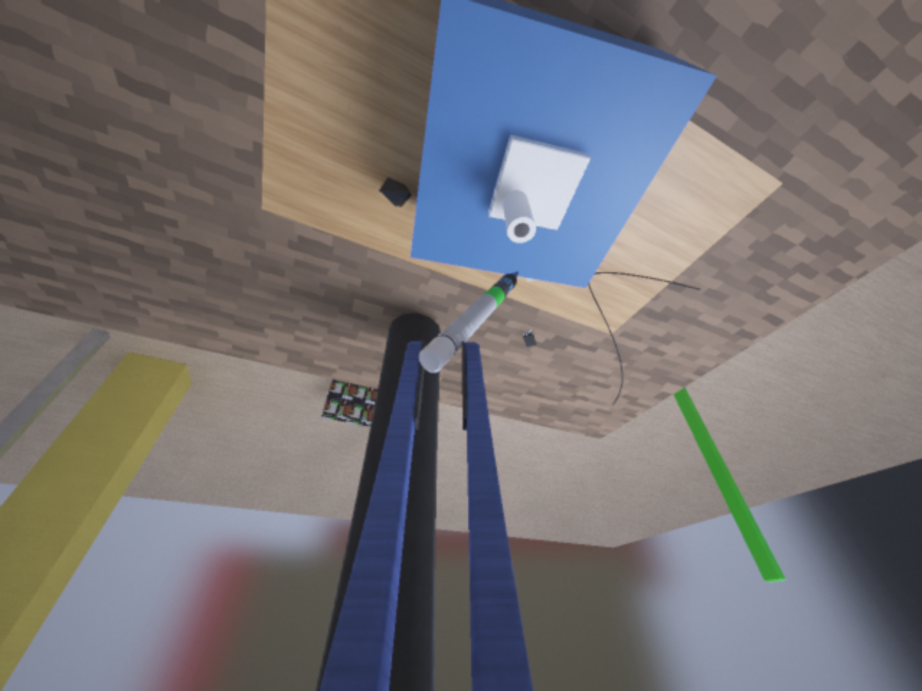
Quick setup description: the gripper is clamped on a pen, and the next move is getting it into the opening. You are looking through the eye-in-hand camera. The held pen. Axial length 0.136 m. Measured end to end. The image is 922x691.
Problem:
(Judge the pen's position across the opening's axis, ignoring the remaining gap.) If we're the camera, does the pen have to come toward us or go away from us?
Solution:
toward us
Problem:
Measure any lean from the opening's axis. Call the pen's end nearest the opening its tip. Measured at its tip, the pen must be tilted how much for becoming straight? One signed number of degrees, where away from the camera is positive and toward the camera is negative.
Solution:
-27°
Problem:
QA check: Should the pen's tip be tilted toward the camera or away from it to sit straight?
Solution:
The tip should be tilted 27° toward the camera.
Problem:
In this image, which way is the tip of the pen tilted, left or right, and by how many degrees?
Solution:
Right, 15 degrees
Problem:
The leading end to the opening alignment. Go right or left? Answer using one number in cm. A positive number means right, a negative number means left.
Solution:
0.82
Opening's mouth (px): (521, 230)
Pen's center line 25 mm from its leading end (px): (508, 281)
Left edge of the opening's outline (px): (513, 232)
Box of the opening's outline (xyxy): [513, 222, 530, 237]
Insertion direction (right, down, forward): [-0.01, -0.75, 0.66]
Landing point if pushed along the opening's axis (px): (514, 254)
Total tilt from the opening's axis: 31°
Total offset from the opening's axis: 2.00 cm
